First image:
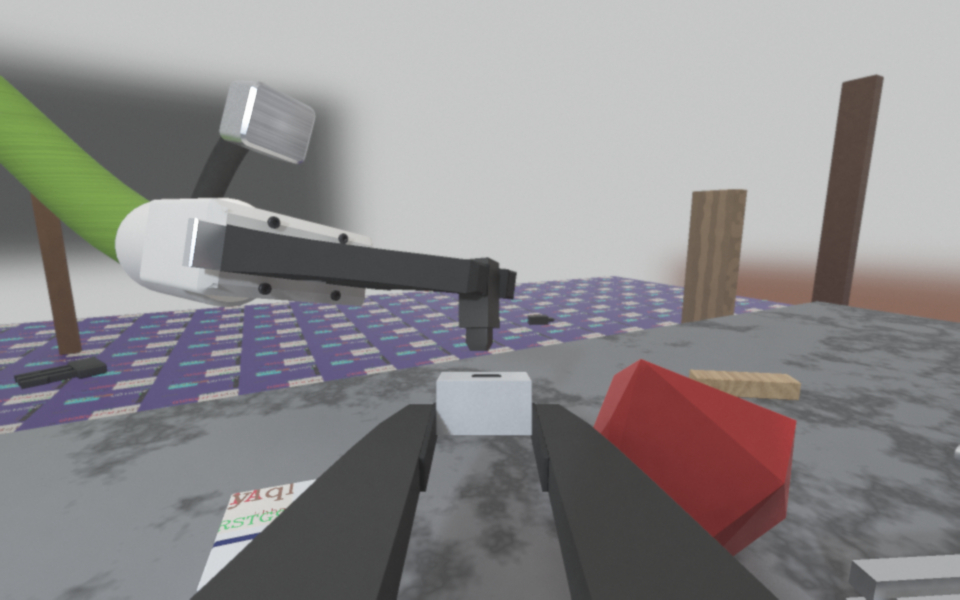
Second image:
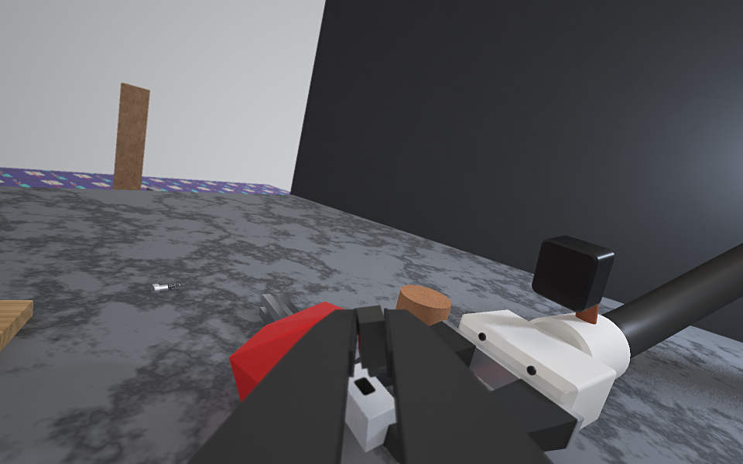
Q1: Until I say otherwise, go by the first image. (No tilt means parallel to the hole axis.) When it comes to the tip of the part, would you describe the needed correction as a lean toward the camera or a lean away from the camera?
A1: Away
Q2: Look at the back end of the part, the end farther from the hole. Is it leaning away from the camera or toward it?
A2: Away
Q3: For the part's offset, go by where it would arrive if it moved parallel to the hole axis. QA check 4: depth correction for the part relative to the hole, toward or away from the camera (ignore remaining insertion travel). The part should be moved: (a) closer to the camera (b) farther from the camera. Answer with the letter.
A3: b
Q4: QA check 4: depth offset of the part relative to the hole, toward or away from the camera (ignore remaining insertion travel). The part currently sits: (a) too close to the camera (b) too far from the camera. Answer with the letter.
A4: a
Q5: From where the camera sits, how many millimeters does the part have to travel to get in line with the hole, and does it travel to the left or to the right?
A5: 2.2 mm, to the right
